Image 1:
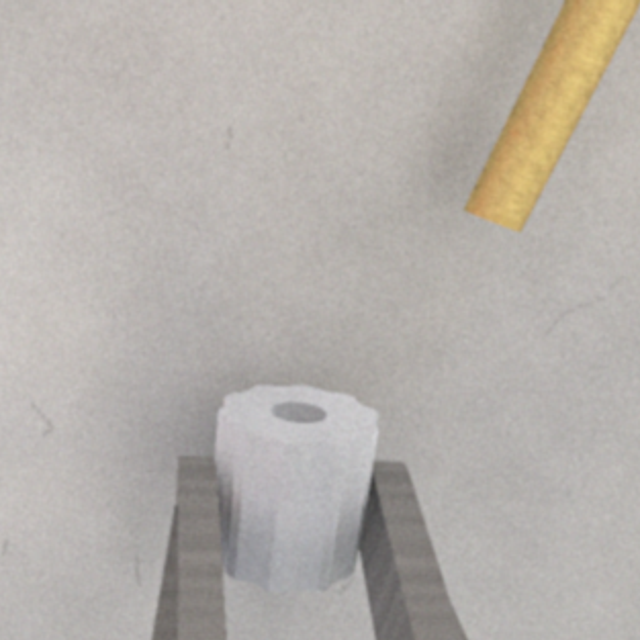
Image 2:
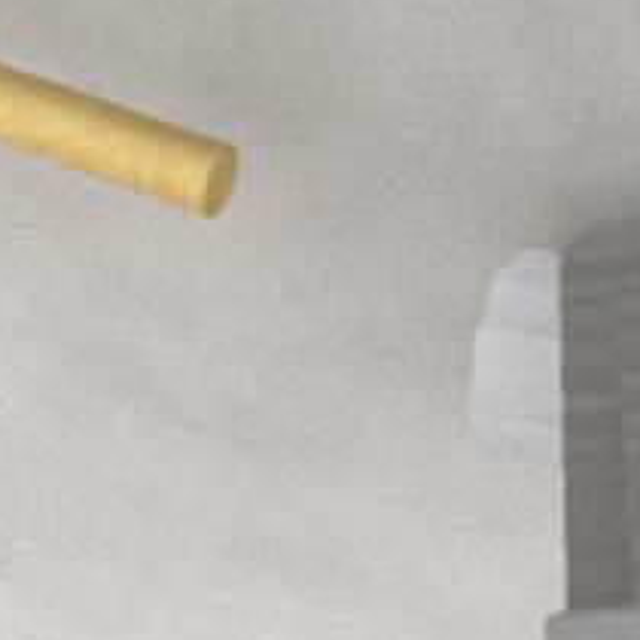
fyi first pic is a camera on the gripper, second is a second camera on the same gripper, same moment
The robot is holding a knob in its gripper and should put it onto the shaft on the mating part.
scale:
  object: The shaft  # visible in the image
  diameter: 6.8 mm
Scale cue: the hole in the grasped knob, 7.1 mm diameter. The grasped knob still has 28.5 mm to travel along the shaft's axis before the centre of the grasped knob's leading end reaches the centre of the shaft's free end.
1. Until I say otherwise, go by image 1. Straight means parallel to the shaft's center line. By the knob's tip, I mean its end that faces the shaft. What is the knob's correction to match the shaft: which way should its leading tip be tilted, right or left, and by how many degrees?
Right, 16 degrees
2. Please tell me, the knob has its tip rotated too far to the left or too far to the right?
Too far to the left.
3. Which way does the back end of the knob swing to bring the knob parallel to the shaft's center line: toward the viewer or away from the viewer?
Toward
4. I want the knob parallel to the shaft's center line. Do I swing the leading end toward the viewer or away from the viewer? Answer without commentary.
Away
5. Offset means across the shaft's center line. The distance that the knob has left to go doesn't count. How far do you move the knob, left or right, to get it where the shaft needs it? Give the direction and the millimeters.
11 mm right
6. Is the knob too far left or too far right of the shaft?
left
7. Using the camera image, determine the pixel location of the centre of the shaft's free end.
(491, 221)
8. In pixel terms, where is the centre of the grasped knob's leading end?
(298, 412)
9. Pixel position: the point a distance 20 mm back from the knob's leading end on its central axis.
(282, 547)
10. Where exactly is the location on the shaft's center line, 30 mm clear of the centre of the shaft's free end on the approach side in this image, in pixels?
(375, 452)
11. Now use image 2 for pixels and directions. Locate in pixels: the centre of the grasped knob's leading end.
(510, 357)
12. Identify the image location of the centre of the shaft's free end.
(221, 182)
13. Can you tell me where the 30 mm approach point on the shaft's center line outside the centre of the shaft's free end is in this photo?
(540, 296)
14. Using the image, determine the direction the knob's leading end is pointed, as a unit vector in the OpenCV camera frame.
[-0.92, -0.15, 0.37]
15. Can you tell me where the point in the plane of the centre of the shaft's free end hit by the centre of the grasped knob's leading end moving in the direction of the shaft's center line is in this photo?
(232, 255)
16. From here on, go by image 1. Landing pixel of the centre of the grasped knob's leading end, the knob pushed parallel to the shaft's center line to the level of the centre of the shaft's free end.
(399, 186)
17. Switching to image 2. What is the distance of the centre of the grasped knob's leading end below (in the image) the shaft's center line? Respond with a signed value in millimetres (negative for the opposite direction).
6
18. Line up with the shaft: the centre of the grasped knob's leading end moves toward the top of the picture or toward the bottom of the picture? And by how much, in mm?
Up, 6 mm
